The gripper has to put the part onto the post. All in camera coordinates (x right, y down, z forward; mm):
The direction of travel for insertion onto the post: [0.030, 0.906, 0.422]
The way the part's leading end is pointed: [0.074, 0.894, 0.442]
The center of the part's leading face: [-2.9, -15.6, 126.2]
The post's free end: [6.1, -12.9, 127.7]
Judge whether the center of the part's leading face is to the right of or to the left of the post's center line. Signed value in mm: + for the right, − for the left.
-9
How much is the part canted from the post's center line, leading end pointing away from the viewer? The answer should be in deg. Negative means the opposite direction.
+1.3
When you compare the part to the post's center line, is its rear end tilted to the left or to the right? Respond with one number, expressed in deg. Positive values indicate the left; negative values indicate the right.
+2.6
